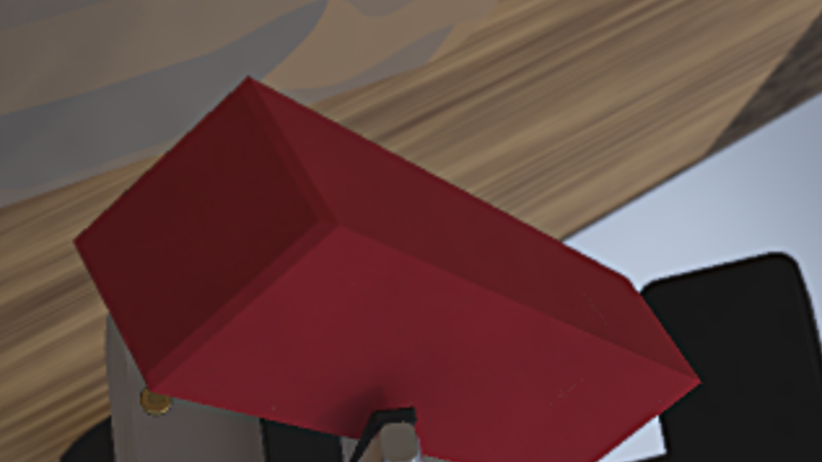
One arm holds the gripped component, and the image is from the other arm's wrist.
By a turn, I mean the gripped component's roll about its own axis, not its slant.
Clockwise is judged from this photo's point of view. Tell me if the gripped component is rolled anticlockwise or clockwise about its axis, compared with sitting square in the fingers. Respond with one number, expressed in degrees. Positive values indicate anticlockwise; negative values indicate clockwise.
23
